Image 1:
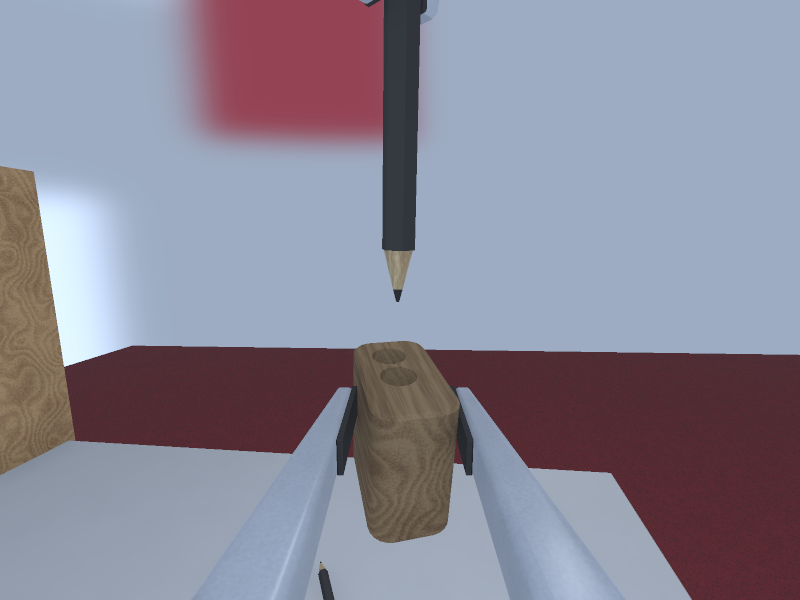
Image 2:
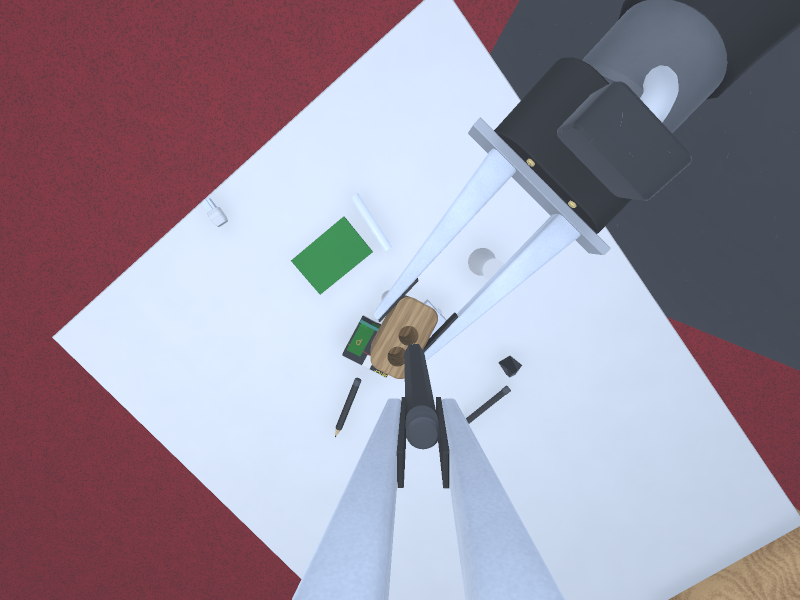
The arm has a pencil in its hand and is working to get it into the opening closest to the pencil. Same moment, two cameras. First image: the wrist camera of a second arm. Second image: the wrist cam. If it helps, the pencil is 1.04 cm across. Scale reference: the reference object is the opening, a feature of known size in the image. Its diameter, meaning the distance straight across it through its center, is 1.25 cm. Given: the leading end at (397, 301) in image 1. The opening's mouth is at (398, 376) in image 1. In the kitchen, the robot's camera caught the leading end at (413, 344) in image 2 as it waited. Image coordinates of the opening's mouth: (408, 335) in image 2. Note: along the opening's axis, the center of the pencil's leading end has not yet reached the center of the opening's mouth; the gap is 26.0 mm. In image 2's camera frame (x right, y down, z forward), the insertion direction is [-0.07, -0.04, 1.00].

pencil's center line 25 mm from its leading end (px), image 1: (398, 220)
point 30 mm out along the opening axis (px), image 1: (402, 290)
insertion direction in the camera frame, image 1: [-0.04, 0.94, 0.32]
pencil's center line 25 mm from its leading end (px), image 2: (414, 357)
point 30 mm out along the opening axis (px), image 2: (413, 342)
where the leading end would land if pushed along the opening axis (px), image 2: (409, 338)
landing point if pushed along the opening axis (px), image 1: (394, 374)
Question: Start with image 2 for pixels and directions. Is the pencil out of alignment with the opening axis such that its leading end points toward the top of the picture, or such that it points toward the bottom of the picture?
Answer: up
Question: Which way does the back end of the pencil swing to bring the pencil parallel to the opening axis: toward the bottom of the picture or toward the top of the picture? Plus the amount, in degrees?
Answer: 6 deg up
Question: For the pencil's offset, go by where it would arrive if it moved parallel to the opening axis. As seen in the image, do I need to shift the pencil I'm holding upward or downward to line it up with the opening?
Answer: upward
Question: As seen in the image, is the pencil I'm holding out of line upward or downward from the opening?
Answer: downward
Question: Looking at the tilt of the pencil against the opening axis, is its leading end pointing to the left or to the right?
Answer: right
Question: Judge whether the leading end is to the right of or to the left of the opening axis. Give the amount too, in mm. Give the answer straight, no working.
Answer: 0.3 mm right
